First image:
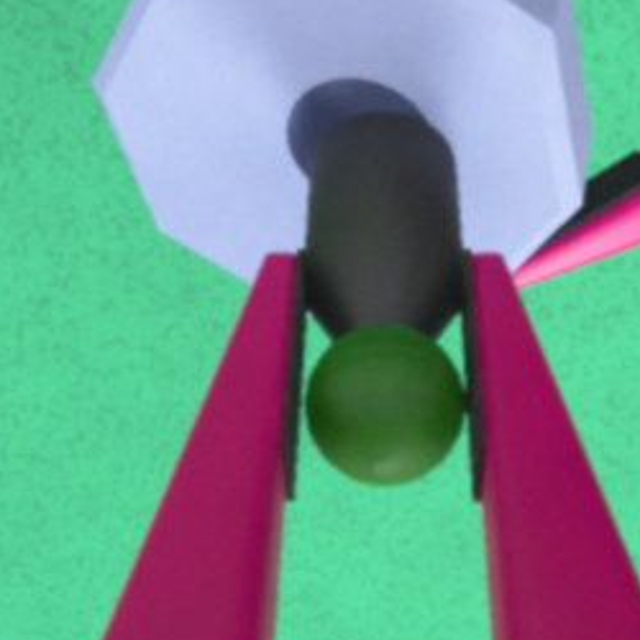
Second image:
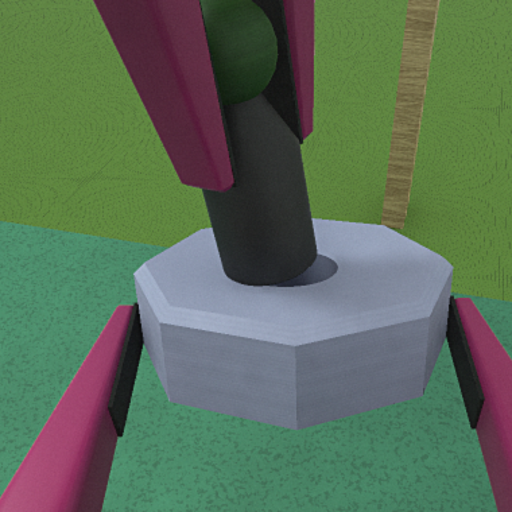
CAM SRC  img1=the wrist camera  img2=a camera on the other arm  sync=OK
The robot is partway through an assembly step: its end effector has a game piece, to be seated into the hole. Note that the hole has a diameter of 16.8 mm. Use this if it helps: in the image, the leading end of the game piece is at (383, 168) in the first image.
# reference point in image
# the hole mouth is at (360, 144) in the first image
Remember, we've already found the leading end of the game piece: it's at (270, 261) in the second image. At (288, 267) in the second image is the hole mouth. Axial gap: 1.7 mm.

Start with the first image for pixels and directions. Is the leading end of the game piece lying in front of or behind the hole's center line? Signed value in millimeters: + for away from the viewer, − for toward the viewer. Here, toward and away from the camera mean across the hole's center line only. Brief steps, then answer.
The first image: leading end at (383, 168), hole at (360, 144)
The second image: leading end at (270, 261), hole at (288, 267)
Let g be the gap along the axis, d the offset away from the first image's camera, and s the offset to the right in the first image
s ≈ 3.2 mm
In the first image it looks 1.5 mm out along the axis: 0.62 g + 0.79 d - 0.02 s = 1.5
In the second image it looks 1.1 mm out along the axis: 0.93 g + 0.29 d - 0.21 s = 1.1
Solving: g = 1.7 mm, d = 0.6 mm
So: +0.6
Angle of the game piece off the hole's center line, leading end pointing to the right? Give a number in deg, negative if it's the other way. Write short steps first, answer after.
Leading end at (383, 168)
30 mm back along its center line: (384, 375)
If it were straight, that would be at (312, 366)
The difference has a component of 71.0 px to the right
At about 11.05 px/mm, that's 71.0 / 11.05 = 6.4 mm
Its rear end leans asin(6.4 / 30) = 12° that way, so its leading end points to the left
So: -12
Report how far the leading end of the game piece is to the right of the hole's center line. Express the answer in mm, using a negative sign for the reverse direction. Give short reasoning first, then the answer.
Leading end at (383, 168), hole at (360, 144)
Gap along the axis ≈ 1.7 mm
Pushed straight in, it lands at (386, 159)
Its miss has a component of 29.3 px to the right
Scale that way ≈ 9.18 px/mm
Offset = 29.3 / 9.18 = 3.2 mm
So: +3.2
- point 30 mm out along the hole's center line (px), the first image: (285, 336)
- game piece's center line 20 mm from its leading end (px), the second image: (245, 145)
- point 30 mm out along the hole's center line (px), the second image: (283, 78)
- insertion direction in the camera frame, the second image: [0.02, 0.90, 0.44]
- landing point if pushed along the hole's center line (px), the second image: (271, 271)
